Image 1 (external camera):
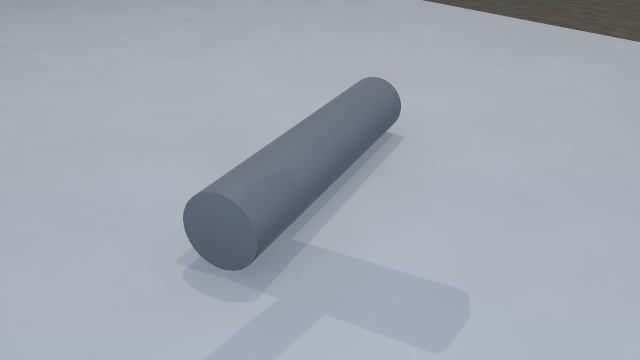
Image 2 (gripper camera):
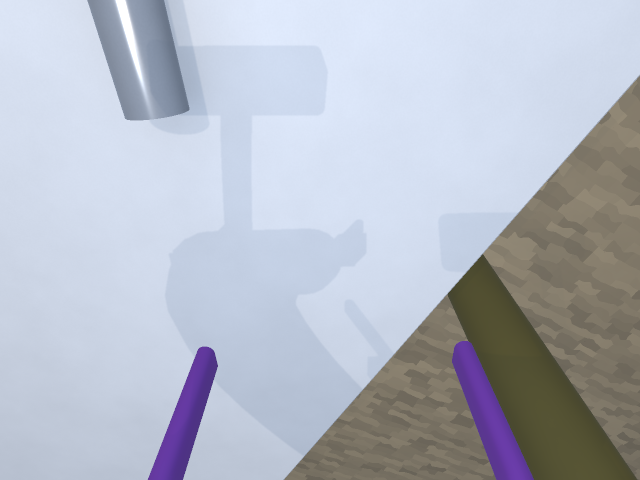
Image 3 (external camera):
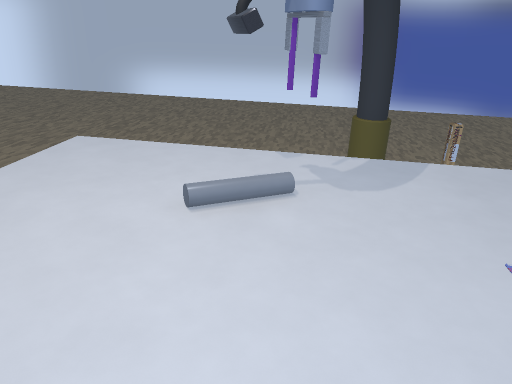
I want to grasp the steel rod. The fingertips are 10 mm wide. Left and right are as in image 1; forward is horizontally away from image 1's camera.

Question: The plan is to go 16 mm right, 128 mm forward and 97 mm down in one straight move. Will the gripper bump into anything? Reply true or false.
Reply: true
